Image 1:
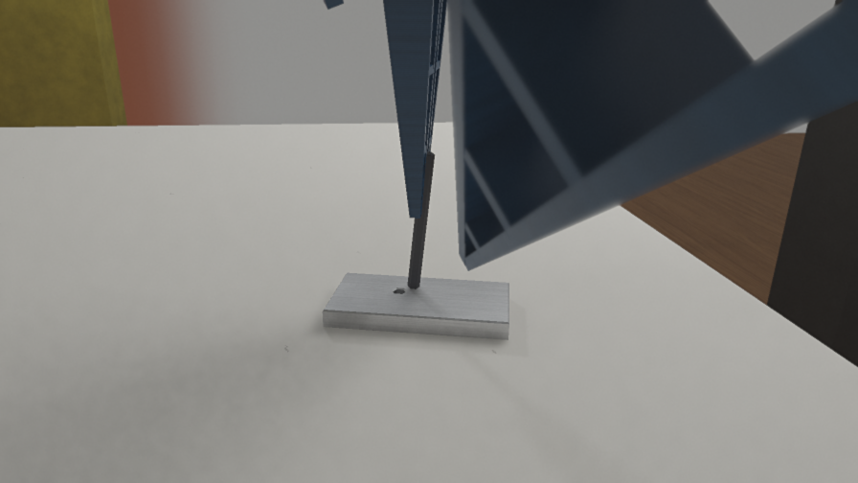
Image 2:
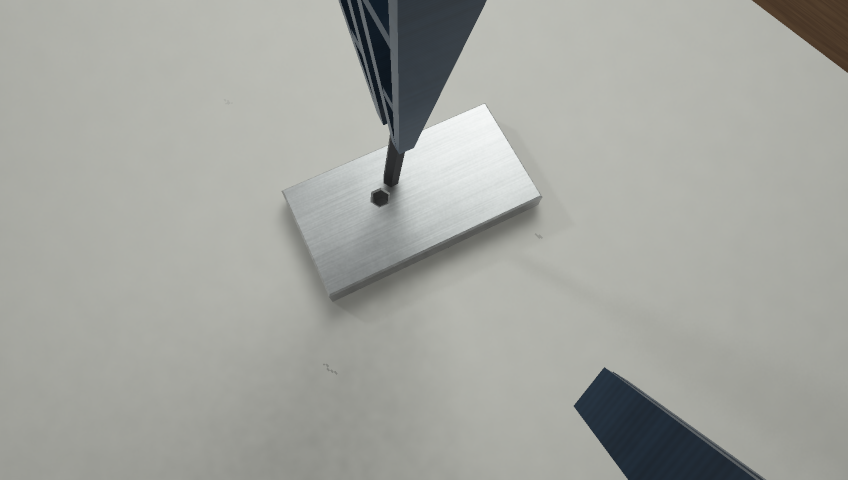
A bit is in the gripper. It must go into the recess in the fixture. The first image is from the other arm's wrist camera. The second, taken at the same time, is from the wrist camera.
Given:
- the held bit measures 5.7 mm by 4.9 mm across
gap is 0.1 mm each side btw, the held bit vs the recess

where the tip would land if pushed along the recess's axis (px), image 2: (390, 180)
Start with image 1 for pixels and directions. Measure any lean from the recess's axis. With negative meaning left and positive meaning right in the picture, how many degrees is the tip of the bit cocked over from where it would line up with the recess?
-5°
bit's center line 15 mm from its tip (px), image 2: (394, 160)
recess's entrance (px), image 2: (380, 197)
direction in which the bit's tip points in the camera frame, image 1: [-0.11, 0.90, 0.42]
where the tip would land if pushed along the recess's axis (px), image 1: (413, 287)
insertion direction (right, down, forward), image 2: [-0.01, 0.32, 0.95]
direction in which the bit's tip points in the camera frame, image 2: [-0.13, 0.31, 0.94]
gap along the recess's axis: 0.6 mm
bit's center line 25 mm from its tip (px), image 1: (418, 237)
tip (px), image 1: (413, 286)
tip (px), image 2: (390, 179)
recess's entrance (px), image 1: (399, 290)
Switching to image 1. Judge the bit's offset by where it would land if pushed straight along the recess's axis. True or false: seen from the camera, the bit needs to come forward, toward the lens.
True
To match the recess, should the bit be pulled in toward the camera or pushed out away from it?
Pulled in
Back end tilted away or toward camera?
toward
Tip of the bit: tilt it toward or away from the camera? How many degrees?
Toward, 5°
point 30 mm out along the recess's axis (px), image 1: (399, 227)
